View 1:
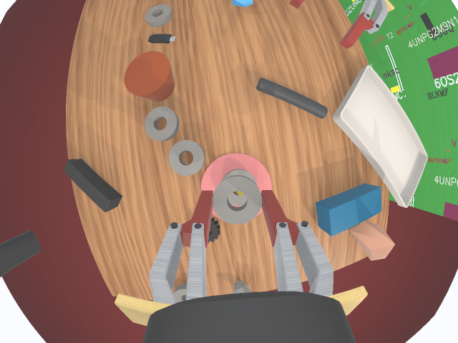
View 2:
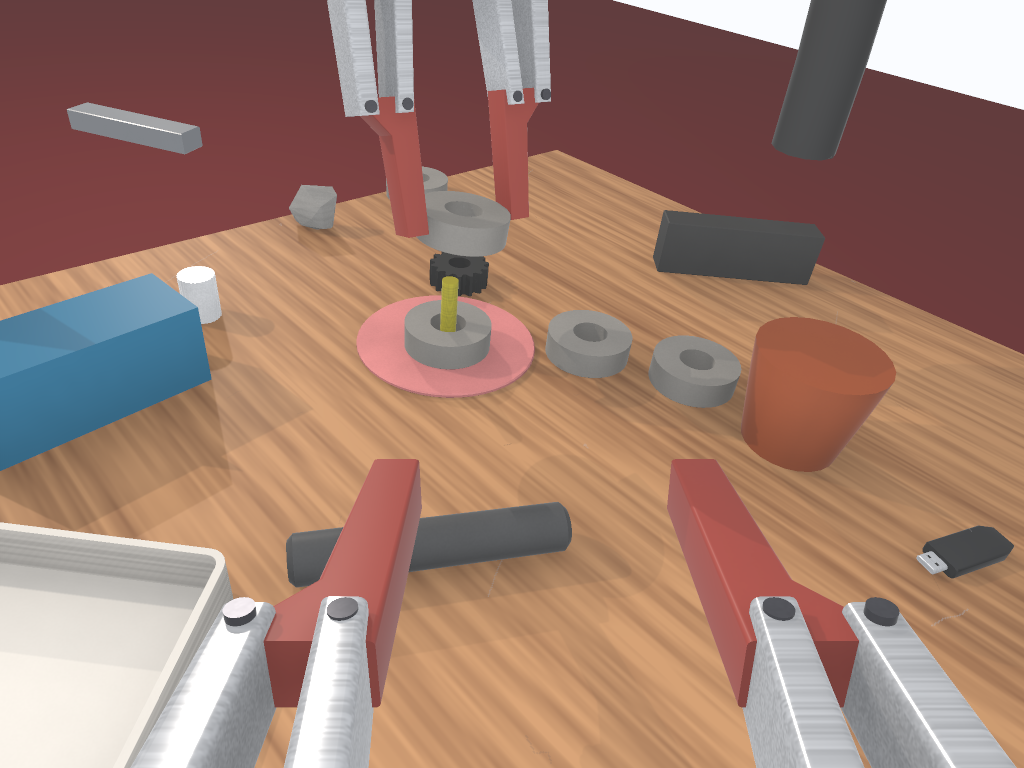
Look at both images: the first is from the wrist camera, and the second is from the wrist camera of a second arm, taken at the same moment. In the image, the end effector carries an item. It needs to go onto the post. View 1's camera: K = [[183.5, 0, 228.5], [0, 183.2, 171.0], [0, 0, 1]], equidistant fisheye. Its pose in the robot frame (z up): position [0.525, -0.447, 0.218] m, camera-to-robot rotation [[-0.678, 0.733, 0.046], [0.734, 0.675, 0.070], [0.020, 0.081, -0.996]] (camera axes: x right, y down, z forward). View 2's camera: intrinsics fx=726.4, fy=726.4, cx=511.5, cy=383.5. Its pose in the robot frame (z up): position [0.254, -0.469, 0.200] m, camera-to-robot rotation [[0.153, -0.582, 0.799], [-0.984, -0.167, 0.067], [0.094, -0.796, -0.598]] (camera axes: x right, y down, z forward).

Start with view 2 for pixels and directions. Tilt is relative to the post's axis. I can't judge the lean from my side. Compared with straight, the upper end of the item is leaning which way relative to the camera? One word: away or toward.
away

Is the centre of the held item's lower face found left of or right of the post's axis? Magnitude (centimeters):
right, 0.3 cm

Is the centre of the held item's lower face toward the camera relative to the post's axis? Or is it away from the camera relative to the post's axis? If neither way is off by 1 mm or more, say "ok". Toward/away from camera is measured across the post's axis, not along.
away

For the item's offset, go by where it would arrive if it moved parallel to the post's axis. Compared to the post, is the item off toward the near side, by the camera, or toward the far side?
Toward the far side, 4 mm.

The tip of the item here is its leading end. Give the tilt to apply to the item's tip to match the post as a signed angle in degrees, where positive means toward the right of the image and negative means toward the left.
+5°

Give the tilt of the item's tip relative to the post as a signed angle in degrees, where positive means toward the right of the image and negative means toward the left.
-5°
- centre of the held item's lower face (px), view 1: [237, 197]
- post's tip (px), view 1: [240, 191]
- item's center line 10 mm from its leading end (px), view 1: [237, 200]
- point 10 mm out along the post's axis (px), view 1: [241, 193]
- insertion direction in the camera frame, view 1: [-0.02, -0.08, 1.00]
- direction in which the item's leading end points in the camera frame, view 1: [0.08, -0.08, 0.99]
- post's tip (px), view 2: [450, 280]
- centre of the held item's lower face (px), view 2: [460, 236]
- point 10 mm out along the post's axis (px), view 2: [451, 260]
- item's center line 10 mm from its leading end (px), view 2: [463, 215]
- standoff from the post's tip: 2.0 cm
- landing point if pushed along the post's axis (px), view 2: [457, 277]
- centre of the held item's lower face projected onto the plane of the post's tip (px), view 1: [236, 193]

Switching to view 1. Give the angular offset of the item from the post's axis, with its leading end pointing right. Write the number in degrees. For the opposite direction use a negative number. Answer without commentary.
5

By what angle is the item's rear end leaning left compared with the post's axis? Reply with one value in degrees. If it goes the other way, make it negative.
5
